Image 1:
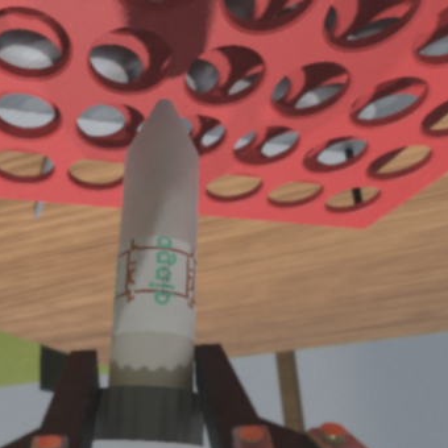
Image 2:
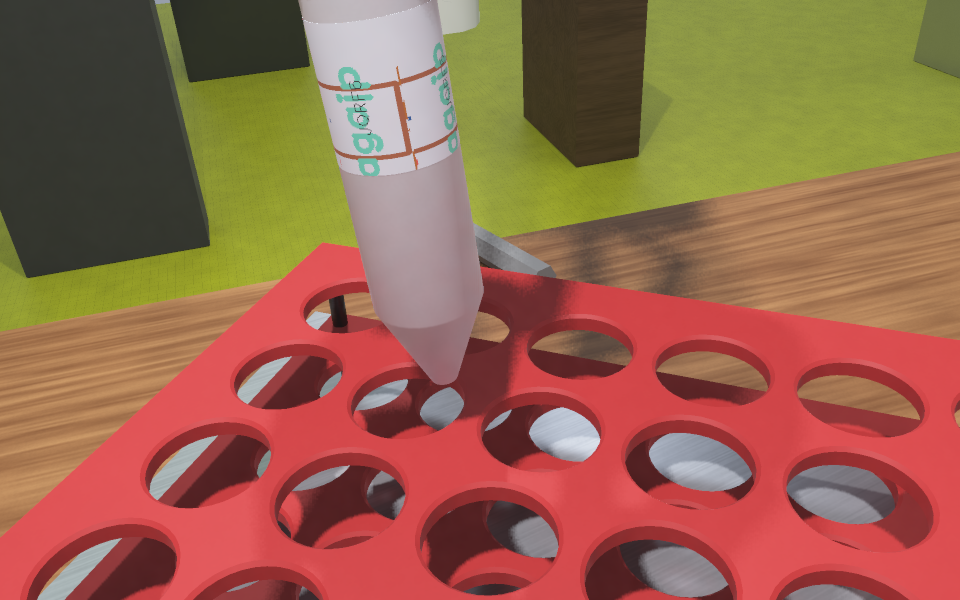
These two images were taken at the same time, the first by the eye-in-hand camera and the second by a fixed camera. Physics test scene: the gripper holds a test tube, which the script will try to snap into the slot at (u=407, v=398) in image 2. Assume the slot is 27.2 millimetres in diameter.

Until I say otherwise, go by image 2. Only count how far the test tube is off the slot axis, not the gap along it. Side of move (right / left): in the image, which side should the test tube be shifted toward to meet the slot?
Left
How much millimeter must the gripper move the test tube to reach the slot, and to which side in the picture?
9 mm to the left
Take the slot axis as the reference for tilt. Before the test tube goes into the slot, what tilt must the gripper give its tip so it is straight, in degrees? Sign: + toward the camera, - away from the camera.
-2°
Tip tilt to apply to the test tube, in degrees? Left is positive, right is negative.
+5°
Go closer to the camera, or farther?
Farther.
